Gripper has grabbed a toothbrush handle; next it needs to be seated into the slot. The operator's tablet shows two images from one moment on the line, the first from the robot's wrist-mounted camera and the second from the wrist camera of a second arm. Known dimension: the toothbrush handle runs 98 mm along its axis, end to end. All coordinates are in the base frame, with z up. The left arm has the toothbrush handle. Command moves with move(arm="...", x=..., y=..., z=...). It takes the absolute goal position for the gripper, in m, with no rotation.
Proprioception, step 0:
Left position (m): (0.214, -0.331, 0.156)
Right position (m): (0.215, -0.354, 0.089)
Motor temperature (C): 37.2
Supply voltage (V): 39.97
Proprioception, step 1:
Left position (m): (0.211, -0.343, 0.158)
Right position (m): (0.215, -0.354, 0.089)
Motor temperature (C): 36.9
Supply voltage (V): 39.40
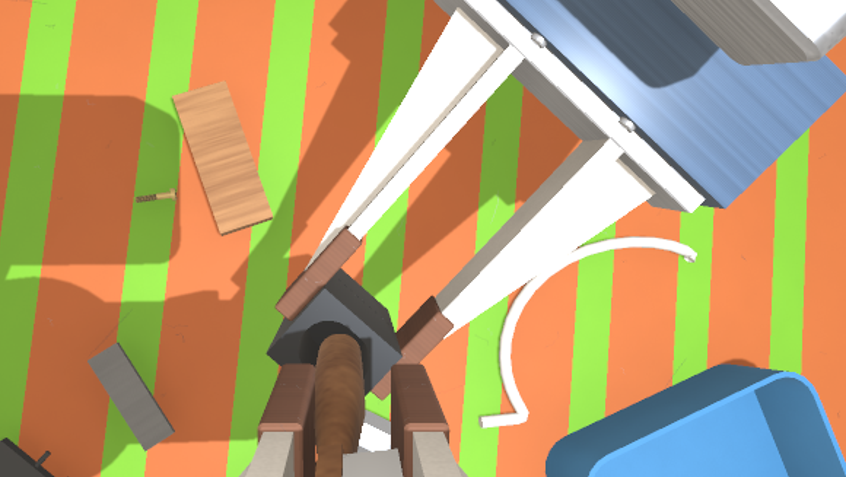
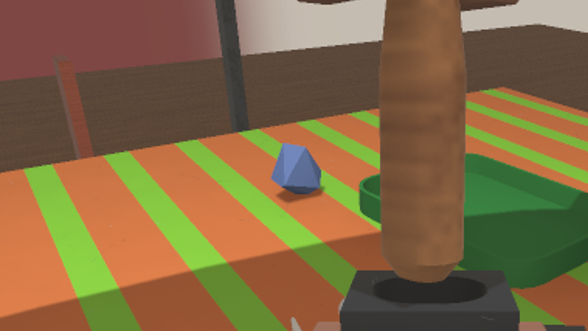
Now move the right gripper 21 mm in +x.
move(arm="right", x=0.236, y=-0.354, z=0.089)
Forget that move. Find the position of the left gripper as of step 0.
(0.214, -0.331, 0.156)
